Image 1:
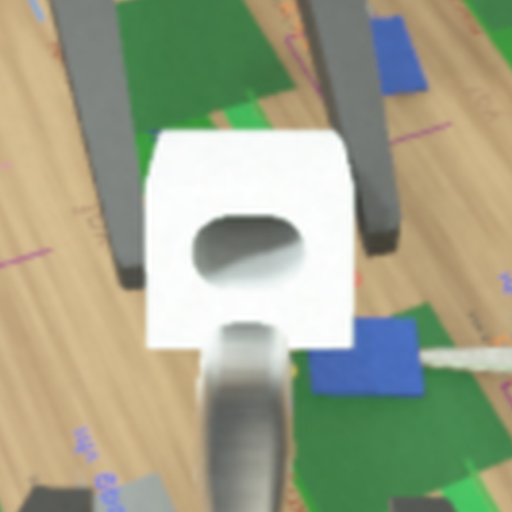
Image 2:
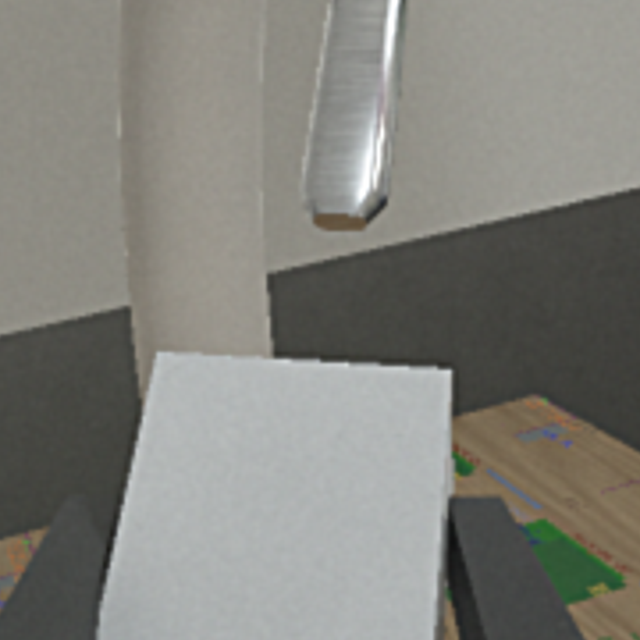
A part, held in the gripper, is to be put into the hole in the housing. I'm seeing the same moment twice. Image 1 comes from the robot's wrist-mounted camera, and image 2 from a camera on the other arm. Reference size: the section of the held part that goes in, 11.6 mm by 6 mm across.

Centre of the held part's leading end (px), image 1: (246, 333)
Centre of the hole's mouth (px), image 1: (248, 252)
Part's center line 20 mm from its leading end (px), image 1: (244, 390)
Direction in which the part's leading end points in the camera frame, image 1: [0.01, -0.21, 0.98]
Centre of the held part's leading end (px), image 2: (340, 222)
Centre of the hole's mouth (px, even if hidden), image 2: (310, 410)
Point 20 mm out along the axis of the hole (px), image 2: (330, 266)
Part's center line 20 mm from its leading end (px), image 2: (355, 106)
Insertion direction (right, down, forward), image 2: [-0.13, 0.76, -0.64]
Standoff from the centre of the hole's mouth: 28.8 mm
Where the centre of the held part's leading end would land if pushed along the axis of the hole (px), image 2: (313, 421)
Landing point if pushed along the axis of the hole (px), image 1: (248, 268)
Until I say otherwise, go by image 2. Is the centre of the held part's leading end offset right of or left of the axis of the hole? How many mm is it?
0.5 mm right
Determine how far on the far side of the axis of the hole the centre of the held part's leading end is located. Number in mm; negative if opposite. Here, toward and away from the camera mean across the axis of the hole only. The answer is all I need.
+2.5
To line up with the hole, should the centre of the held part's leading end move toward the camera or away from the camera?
Toward
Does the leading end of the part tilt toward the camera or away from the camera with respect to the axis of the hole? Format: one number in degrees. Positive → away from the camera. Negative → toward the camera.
0
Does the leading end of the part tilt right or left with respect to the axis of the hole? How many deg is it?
0 deg
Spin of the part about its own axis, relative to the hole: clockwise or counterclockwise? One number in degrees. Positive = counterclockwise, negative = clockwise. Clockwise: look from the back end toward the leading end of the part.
0
